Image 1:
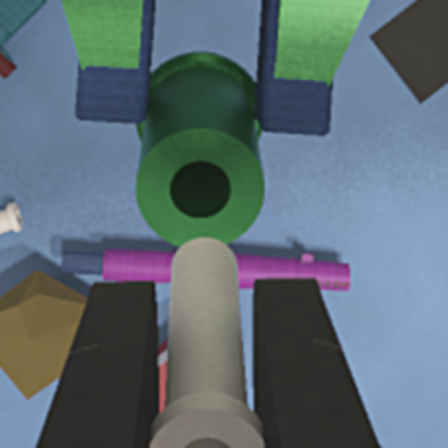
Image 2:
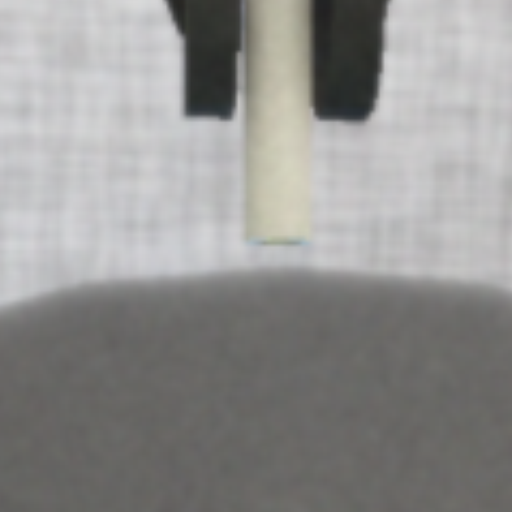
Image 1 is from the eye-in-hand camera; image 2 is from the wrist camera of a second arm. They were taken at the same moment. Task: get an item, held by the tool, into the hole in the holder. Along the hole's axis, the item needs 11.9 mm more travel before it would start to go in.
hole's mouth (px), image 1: [200, 189]
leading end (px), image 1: [204, 267]
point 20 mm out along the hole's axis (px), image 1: [201, 284]
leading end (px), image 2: [277, 242]
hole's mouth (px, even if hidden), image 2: [283, 364]
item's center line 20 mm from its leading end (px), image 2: [278, 39]
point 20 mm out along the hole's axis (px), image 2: [283, 153]
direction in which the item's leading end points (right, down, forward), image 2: [0.00, 0.99, -0.10]
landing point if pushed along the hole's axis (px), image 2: [277, 365]
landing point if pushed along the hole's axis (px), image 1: [203, 213]
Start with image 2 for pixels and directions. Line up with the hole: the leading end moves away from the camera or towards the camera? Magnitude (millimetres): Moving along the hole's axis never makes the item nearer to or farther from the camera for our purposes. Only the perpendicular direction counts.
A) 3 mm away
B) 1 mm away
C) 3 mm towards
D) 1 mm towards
C
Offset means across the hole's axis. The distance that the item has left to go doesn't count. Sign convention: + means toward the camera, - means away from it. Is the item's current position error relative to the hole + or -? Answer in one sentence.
The error is -.
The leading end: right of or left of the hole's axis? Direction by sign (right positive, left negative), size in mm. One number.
-1
